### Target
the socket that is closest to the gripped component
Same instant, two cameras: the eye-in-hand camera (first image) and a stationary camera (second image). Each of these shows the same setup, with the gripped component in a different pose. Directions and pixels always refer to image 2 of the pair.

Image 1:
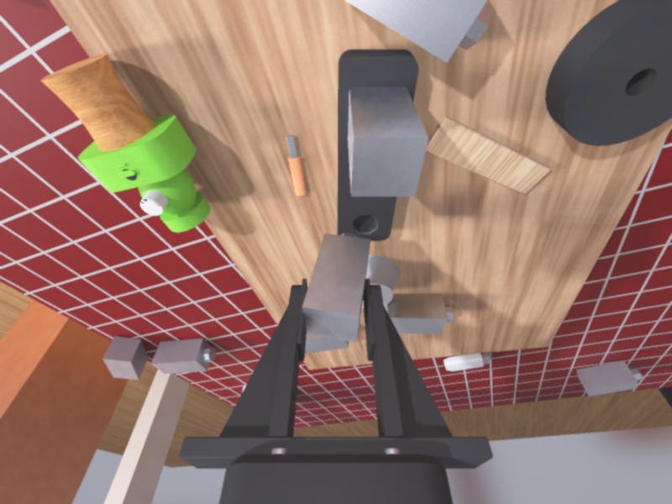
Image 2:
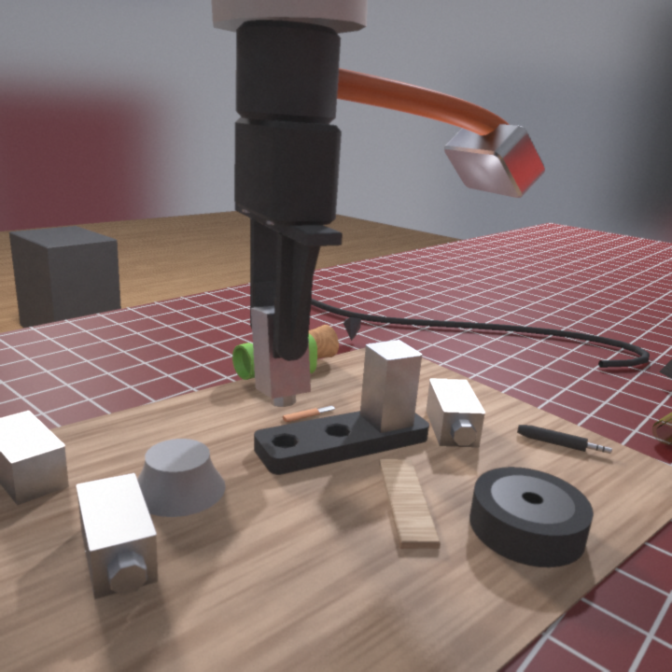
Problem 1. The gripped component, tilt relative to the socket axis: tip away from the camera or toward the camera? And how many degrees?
toward, 9 deg
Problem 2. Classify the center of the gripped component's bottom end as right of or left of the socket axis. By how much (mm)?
left, 1.6 mm
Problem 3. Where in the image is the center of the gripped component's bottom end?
(283, 403)
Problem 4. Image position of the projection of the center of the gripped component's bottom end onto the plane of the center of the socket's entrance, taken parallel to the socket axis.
(282, 430)
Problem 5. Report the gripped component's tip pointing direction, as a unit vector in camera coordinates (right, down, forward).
[0.03, 0.98, 0.20]

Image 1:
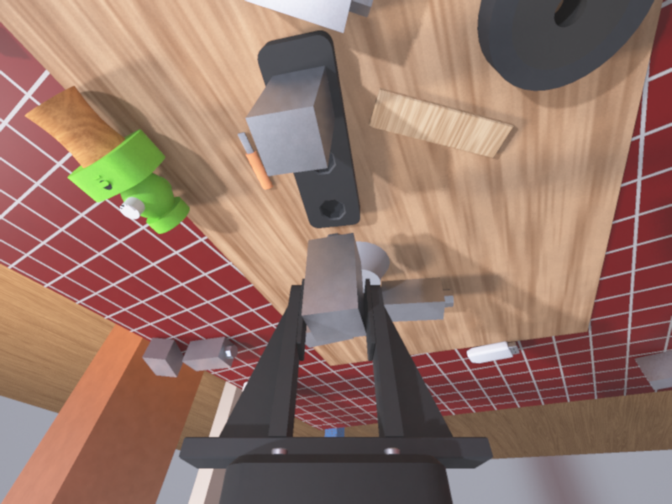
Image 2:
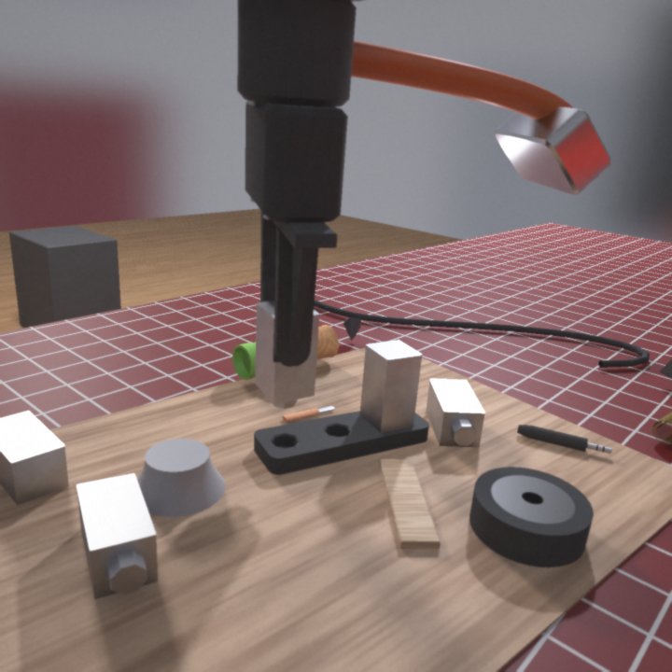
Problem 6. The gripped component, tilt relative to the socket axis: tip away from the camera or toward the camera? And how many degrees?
away, 4 deg
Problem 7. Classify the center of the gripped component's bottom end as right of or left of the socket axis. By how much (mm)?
left, 1.4 mm
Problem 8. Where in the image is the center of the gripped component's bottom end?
(283, 402)
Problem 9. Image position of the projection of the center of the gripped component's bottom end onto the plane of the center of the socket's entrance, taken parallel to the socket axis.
(282, 444)
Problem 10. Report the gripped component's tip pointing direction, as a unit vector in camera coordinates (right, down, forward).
[-0.07, 0.91, 0.40]

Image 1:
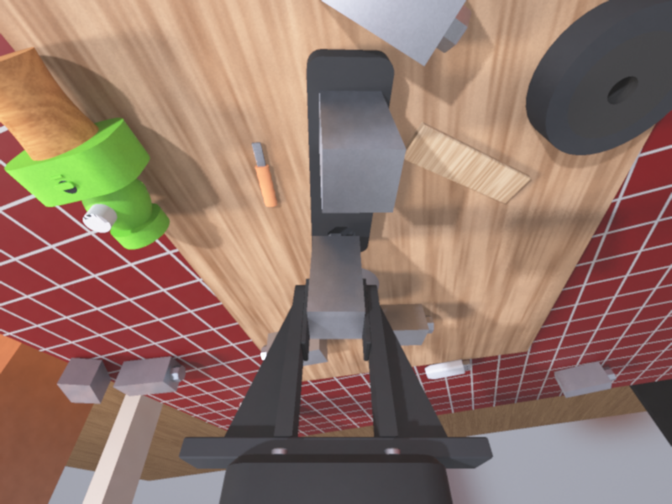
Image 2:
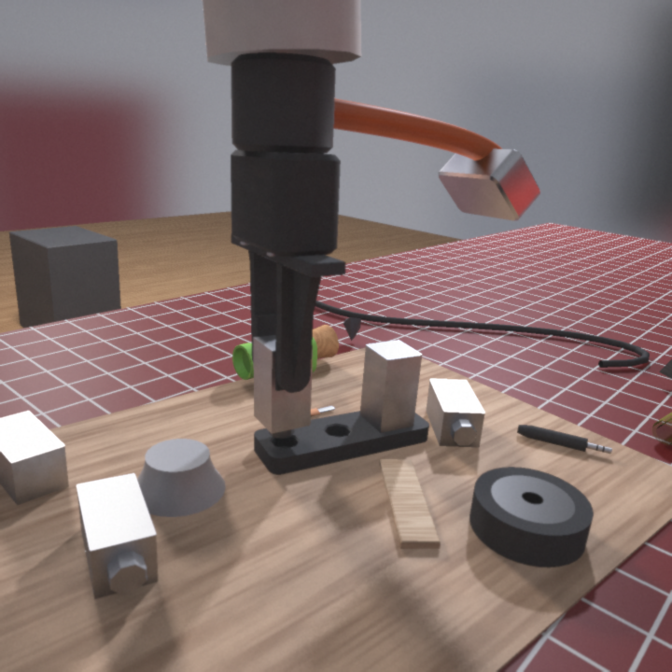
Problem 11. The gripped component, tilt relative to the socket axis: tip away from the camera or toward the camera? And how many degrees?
toward, 3 deg
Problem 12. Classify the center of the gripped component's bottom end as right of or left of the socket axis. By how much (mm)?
left, 2.0 mm
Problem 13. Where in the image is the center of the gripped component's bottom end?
(281, 433)
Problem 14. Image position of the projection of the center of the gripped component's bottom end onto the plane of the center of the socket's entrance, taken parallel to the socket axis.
(281, 438)
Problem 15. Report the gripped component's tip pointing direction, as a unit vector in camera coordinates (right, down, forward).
[-0.04, 0.95, 0.30]

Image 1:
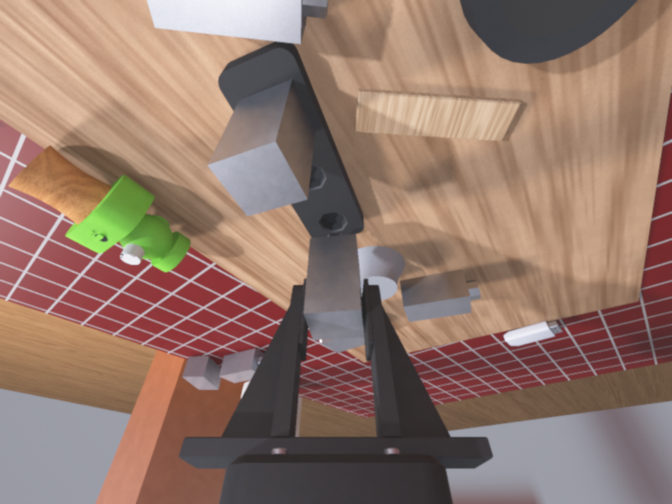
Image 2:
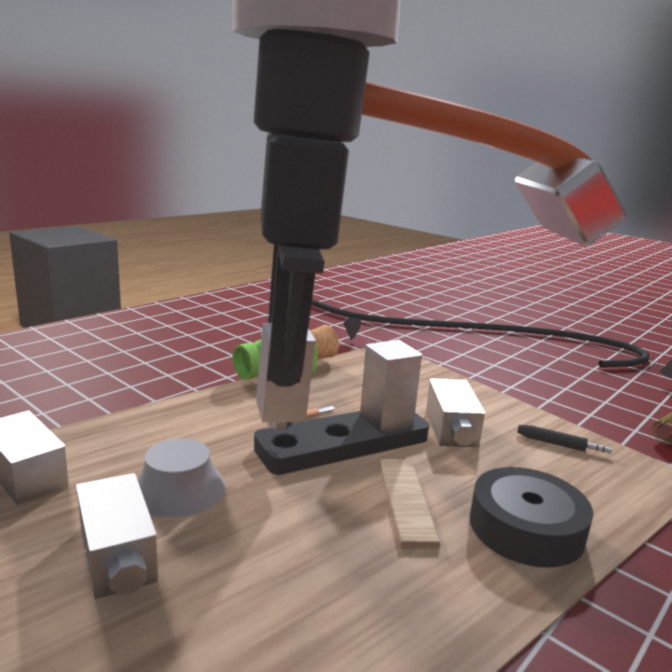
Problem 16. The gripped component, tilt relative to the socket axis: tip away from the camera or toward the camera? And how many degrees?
away, 1 deg
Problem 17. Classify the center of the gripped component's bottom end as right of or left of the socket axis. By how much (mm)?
left, 3.5 mm
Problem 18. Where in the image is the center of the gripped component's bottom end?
(279, 423)
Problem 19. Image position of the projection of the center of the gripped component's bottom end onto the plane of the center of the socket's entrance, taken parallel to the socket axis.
(278, 442)
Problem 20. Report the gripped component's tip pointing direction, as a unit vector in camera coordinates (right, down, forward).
[-0.12, 0.93, 0.35]

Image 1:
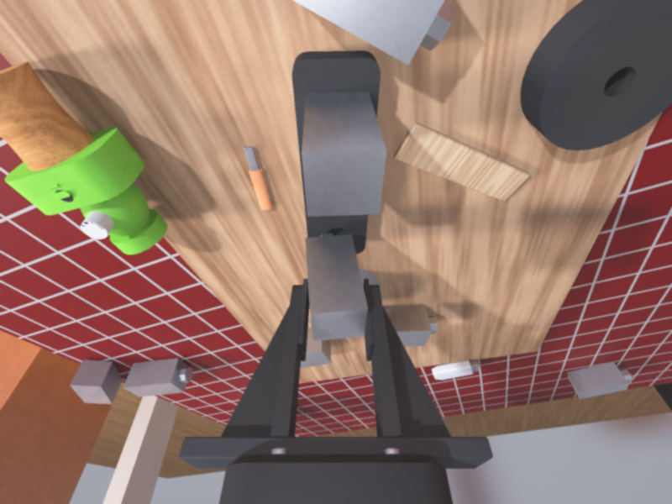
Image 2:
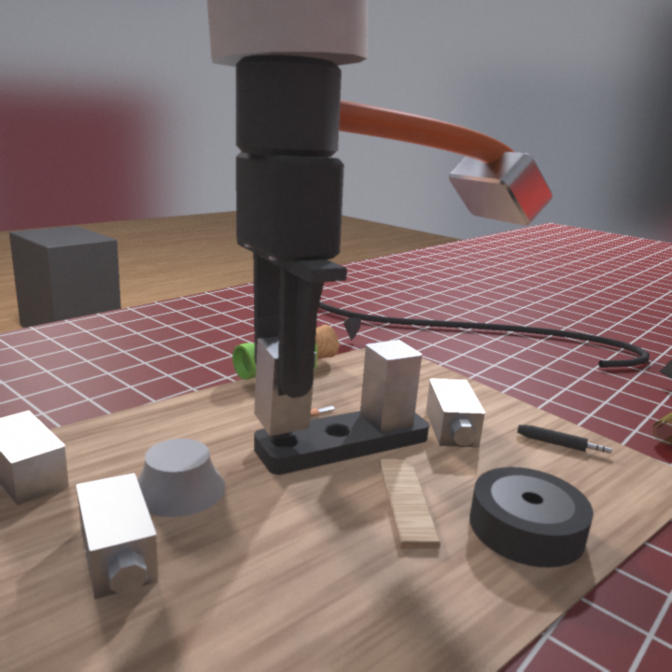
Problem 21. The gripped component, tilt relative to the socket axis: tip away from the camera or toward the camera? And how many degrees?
away, 4 deg
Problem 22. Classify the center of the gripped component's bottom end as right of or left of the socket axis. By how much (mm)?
left, 2.6 mm
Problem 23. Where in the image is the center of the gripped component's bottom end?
(280, 432)
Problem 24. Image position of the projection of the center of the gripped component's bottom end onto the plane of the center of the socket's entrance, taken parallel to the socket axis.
(280, 435)
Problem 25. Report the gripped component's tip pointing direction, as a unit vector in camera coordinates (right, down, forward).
[-0.10, 0.91, 0.40]

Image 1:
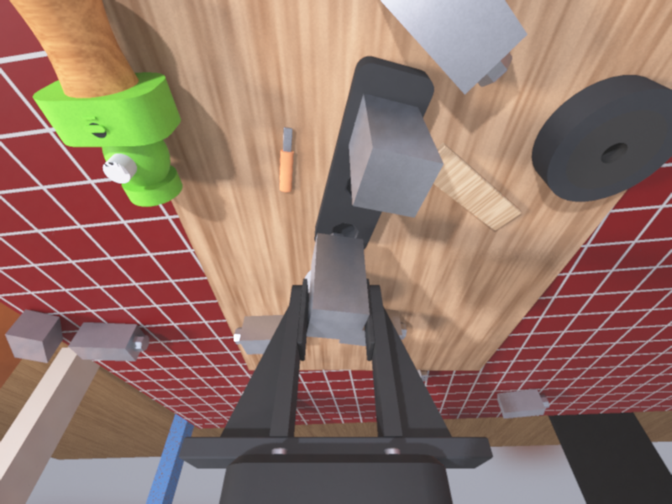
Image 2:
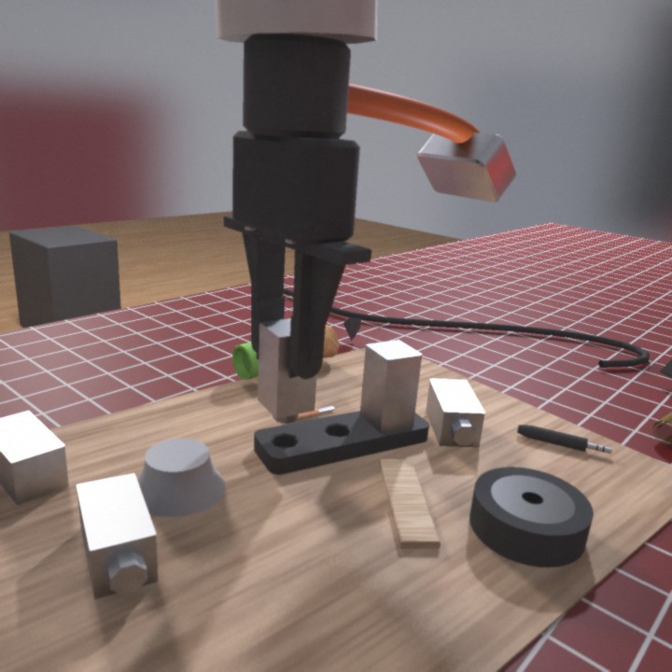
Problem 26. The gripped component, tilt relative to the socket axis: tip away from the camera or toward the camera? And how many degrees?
0 deg
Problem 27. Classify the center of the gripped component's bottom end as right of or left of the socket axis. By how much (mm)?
left, 0.2 mm
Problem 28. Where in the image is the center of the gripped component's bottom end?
(285, 417)
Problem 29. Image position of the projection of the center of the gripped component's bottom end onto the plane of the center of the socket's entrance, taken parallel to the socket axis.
(284, 435)
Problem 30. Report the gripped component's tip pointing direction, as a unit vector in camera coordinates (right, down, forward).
[-0.06, 0.94, 0.34]
